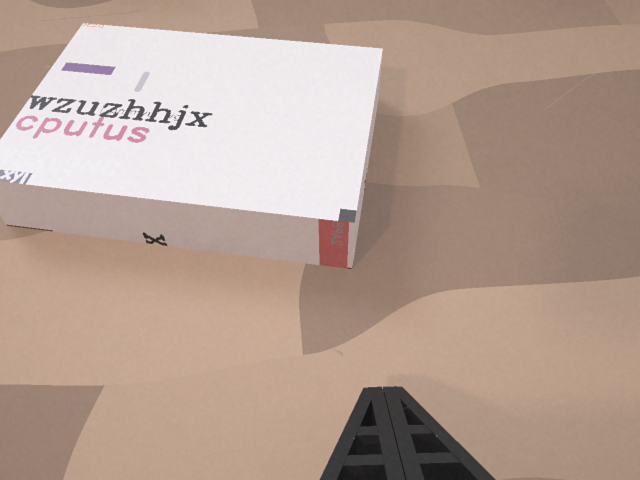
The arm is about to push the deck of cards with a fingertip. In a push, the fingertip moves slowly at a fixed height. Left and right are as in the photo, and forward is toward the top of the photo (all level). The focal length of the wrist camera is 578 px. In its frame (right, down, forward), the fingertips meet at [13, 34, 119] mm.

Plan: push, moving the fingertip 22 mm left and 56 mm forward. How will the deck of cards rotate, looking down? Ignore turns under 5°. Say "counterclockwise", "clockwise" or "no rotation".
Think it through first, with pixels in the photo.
The push goes from [382, 406] to [287, 201].
In the photo, it goes mostly up.
The center of mass is at [203, 133].
The push's line passes right of the center of mass.
Pushing up, right of the center of mass, turns it counterclockwise.
Answer: counterclockwise
